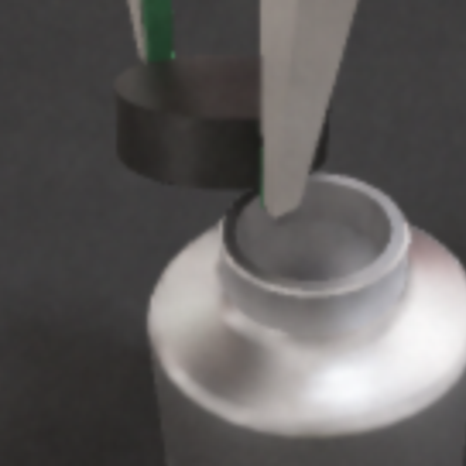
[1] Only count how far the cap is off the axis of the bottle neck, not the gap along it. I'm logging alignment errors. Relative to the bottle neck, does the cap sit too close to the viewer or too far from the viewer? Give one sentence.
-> It sits too far from the viewer.
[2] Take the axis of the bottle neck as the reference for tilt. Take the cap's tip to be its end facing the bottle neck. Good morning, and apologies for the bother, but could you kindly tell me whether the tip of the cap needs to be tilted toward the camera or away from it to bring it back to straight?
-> Away
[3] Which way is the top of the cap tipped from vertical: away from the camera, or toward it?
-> away
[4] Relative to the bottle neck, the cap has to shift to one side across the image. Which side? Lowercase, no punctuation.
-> right
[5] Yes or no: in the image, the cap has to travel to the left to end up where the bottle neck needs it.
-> No
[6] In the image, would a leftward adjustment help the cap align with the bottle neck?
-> No
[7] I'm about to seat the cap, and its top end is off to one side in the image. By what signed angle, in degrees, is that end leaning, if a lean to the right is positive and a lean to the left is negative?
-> 4°
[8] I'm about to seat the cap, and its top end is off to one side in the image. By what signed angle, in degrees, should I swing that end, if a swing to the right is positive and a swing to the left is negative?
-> -4°
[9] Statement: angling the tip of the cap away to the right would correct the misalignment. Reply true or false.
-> true
